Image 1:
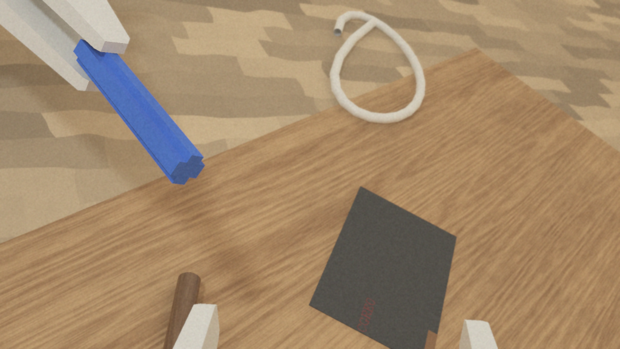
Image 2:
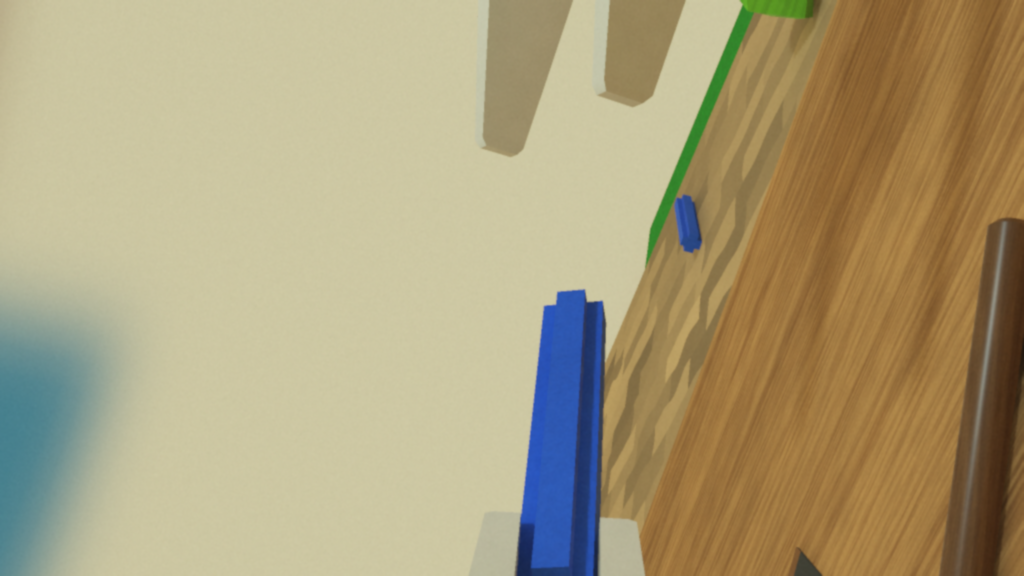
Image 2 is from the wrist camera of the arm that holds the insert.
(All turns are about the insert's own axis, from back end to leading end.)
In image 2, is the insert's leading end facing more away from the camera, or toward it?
away

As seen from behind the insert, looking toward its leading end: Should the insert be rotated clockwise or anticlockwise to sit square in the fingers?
clockwise

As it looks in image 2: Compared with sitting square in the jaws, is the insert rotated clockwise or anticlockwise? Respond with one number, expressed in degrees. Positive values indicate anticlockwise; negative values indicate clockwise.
10.2
